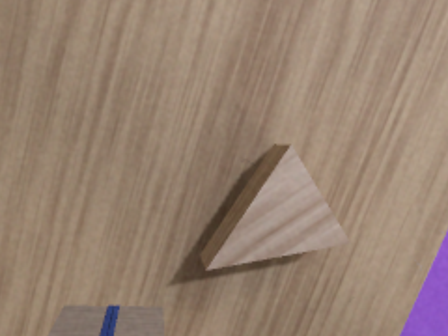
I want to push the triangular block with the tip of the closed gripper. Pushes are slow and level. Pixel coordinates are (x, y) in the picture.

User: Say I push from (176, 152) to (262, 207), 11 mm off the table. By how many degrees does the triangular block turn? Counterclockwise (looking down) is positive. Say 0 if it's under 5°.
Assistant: 0
